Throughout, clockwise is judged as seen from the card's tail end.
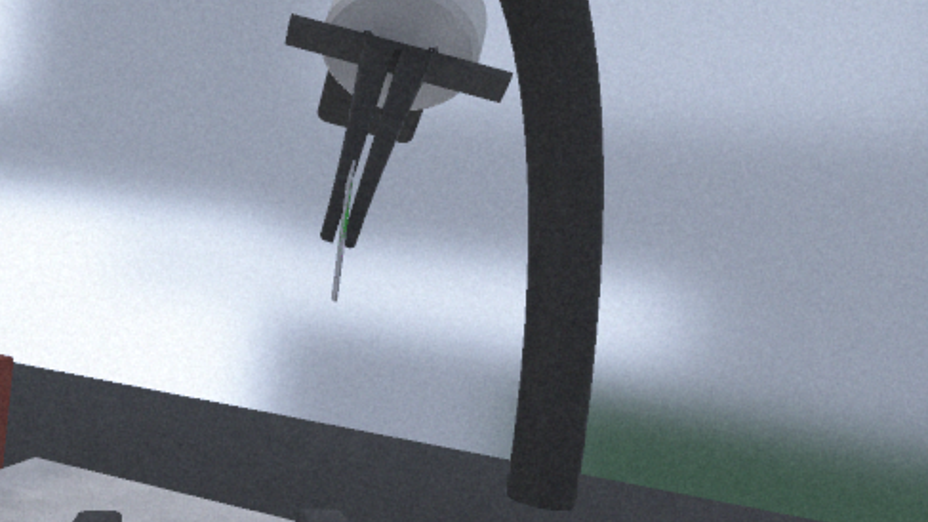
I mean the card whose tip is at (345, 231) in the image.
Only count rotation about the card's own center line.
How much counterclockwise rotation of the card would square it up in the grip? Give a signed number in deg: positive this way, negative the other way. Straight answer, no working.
10

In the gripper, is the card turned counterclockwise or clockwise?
Clockwise
